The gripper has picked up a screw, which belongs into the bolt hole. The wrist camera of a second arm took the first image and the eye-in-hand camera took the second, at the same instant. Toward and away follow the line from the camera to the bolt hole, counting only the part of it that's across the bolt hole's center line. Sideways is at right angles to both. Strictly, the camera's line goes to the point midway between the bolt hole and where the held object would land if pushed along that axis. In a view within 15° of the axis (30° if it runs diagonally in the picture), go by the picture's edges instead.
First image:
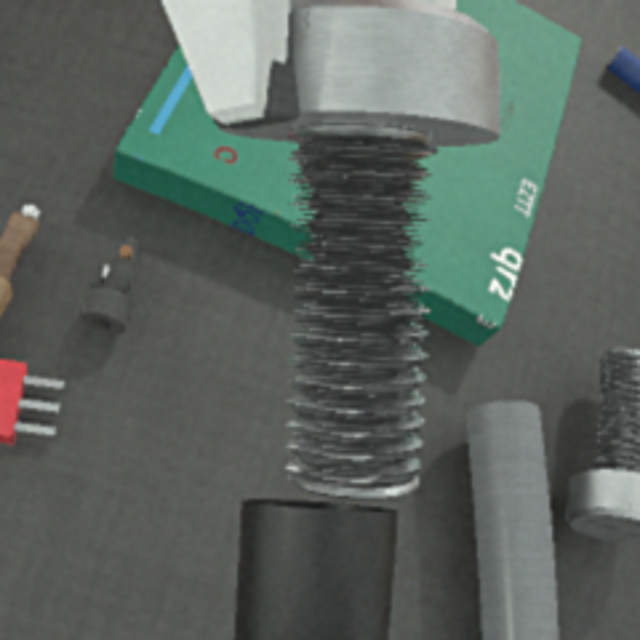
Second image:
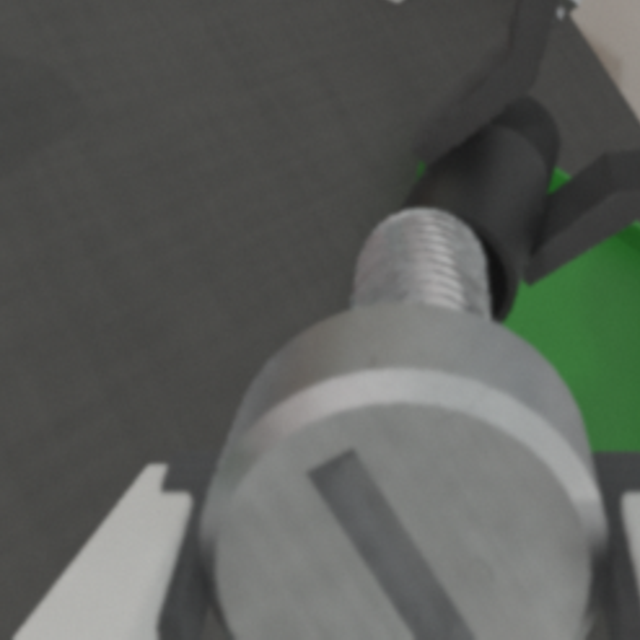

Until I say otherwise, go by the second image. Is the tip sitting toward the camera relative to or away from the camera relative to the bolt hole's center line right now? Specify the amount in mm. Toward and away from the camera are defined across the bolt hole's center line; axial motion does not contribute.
Toward, 2.6 mm
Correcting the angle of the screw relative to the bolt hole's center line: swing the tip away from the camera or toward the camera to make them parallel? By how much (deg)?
Toward, 10 deg
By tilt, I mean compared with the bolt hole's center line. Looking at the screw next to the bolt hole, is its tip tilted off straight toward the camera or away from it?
Its tip is tilted off away from the camera.
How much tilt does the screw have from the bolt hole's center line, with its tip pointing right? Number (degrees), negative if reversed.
-9
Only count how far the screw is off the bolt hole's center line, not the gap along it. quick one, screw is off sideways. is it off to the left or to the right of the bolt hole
to the left
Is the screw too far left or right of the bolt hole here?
left
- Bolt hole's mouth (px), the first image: (320, 505)
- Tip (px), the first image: (352, 481)
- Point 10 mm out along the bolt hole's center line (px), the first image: (323, 436)
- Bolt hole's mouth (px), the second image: (444, 278)
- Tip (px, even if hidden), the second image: (422, 266)
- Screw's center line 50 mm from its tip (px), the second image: (409, 467)
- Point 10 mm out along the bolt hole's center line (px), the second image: (429, 313)
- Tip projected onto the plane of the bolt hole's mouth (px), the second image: (428, 254)
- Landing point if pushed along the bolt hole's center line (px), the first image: (351, 507)
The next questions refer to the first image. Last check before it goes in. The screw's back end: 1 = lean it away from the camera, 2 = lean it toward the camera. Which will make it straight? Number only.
1
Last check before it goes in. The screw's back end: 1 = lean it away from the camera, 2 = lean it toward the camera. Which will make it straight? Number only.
1
